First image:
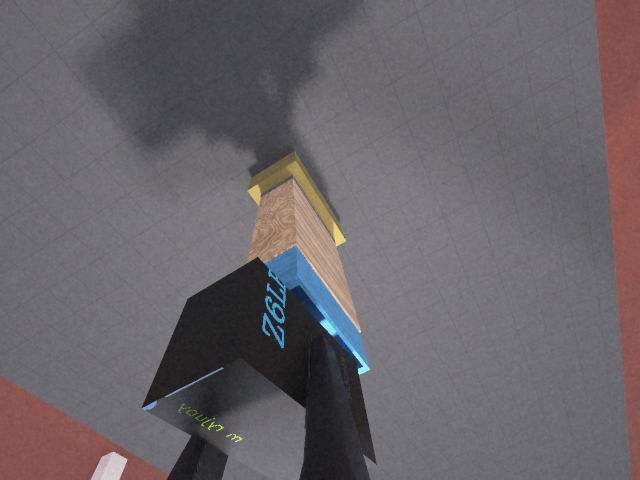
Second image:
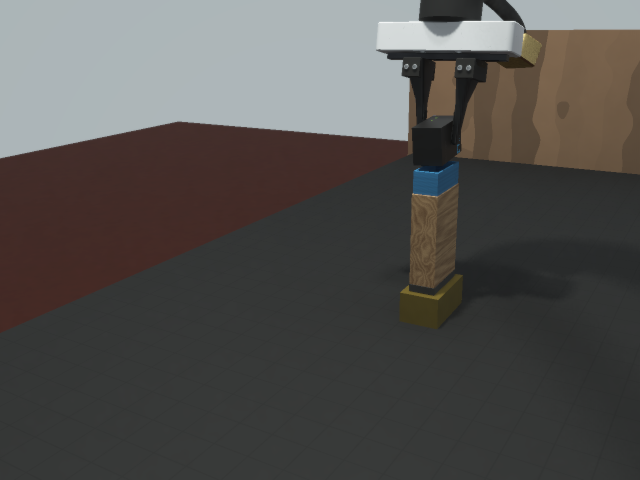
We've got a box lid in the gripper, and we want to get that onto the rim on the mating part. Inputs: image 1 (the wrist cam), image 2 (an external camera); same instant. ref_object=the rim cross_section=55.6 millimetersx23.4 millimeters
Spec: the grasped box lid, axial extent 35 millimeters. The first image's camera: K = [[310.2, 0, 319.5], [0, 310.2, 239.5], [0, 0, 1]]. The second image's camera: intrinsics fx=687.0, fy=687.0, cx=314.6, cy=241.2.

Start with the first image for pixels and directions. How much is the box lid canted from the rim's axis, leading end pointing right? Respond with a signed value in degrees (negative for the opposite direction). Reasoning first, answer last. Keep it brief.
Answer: Leading end at [280, 332]
30 mm back along its center line: [276, 421]
If it were straight, that would be at [278, 416]
The difference has a component of 2.5 px left
At about 3.84 px/mm, that's 2.5 / 3.84 = 0.7 mm
Its rear end leans asin(0.7 / 30) = 1° that way, so its leading end points right
=> 1
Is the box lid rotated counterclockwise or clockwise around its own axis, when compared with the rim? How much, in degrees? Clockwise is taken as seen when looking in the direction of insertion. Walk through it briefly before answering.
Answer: Across its leading end, its midline runs from [249, 348] to [313, 315]
Matched to the rim, that would run from [248, 347] to [314, 316]
So it's rolled about 2° counterclockwise
=> Counterclockwise, 2 degrees
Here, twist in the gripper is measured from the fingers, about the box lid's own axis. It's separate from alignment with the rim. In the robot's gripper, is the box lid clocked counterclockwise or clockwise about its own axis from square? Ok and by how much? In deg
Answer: Counterclockwise, 3 degrees
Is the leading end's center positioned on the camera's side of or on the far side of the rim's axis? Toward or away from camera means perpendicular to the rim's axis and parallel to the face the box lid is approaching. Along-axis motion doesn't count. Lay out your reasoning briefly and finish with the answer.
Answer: The first image: leading end at [280, 332], rim at [310, 341]
The second image: leading end at [438, 158], rim at [436, 166]
Let g be the gap along the axis, d the offset away from the first image's camera, and s the offset to the right in the first image
s ≈ -10.7 mm
In the first image it looks -3.9 mm out along the axis: 0.72 g + 0.69 d + 0.04 s = -3.9
In the second image it looks 7.4 mm out along the axis: 0.98 g - 0.13 d - 0.17 s = 7.4
Solving: g = 4.4 mm, d = -9.6 mm
=> Camera's side
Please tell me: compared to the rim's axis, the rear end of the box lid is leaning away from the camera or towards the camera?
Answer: Away
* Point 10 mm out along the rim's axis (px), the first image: [312, 363]
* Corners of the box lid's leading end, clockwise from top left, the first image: [187, 298], [258, 256], [356, 361], [297, 388]
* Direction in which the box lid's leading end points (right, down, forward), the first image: [-0.07, -0.53, 0.85]
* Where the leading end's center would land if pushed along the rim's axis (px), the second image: [437, 162]
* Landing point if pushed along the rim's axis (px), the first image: [280, 323]
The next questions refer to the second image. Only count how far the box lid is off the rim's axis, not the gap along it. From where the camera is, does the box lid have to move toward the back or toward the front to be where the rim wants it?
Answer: front
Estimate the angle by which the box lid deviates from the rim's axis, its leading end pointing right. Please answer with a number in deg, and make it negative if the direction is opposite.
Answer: 4
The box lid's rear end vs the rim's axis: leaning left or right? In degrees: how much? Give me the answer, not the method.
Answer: Left, 4 degrees
